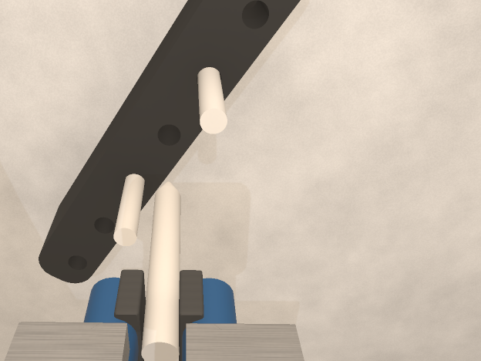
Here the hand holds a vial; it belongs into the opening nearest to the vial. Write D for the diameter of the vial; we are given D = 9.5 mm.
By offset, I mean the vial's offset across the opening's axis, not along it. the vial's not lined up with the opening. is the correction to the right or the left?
to the left

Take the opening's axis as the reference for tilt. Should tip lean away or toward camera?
away

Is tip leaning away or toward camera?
toward
